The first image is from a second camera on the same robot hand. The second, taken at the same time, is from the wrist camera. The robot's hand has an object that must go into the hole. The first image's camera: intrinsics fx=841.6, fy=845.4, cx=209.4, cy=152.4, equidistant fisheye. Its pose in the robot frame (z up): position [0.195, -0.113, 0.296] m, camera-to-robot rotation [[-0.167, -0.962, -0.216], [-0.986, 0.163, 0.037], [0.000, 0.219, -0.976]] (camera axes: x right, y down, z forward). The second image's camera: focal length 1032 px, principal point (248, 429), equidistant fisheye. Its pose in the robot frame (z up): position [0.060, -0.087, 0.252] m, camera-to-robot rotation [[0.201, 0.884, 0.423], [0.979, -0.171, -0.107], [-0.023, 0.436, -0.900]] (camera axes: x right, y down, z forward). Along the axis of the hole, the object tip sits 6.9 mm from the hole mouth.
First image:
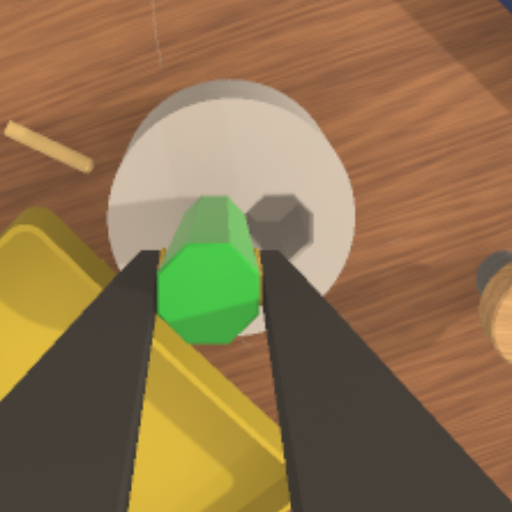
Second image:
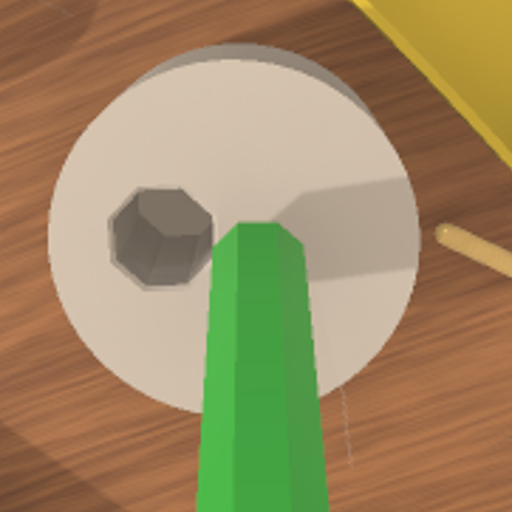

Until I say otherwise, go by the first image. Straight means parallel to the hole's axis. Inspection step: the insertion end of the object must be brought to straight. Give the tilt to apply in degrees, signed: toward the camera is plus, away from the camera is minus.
11.1°

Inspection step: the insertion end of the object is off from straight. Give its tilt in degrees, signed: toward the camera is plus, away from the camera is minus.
-11.1°

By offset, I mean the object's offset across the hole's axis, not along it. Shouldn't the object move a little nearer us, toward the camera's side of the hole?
No

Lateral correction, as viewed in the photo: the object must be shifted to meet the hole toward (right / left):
Right

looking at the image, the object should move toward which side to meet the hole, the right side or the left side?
the right side
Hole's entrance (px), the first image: (277, 228)
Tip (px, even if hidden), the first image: (214, 225)
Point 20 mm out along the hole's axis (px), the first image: (282, 249)
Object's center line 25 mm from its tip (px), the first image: (213, 235)
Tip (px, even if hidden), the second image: (258, 261)
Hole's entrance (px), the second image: (163, 239)
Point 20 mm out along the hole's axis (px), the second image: (152, 266)
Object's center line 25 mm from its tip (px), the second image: (259, 324)
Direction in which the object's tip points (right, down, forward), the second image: [0.00, -0.60, 0.80]
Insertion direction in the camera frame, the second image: [0.02, -0.44, 0.90]
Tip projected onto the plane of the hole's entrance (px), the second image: (259, 252)
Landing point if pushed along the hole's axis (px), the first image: (214, 218)

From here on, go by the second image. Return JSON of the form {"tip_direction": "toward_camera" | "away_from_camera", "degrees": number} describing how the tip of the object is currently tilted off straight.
{"tip_direction": "toward_camera", "degrees": 10.5}

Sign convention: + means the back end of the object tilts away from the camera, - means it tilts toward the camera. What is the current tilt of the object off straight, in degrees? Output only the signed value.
+10.5
